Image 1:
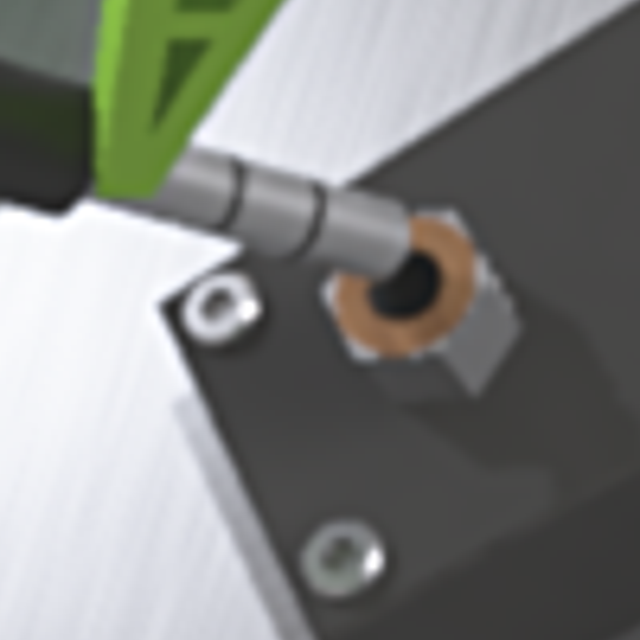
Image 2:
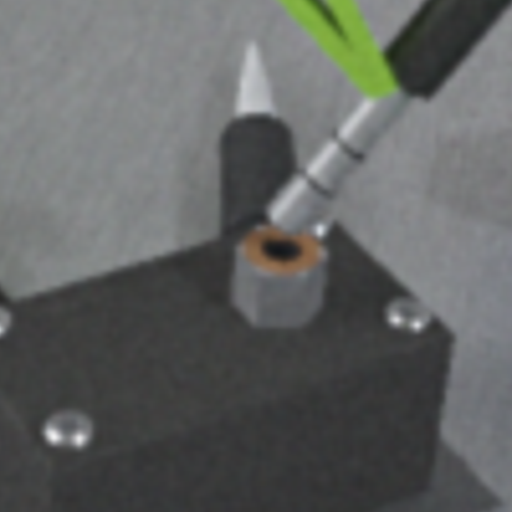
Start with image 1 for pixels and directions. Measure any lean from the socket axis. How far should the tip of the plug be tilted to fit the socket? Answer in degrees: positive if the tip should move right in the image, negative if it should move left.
-34°
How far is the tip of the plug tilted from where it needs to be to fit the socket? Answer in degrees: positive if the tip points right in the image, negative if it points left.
+34°
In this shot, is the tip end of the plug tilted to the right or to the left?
It's tilted to the right.
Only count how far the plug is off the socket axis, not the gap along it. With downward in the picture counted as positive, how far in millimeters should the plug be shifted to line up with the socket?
+1 mm
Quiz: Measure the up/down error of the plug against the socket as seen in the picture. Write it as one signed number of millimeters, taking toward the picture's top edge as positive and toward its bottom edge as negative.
+1 mm
